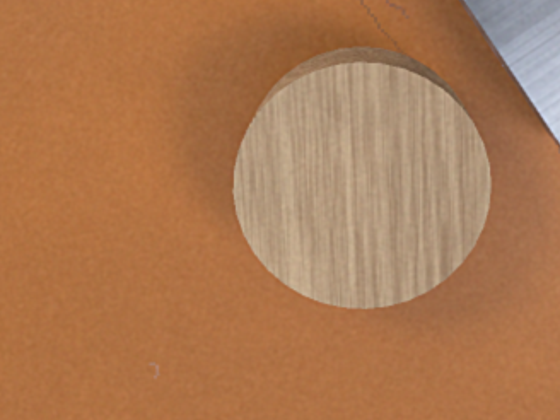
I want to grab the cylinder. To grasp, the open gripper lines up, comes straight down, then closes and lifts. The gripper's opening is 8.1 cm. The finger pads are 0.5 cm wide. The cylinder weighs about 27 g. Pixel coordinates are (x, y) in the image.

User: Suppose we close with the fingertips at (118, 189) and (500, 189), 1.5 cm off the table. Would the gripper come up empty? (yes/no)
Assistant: no
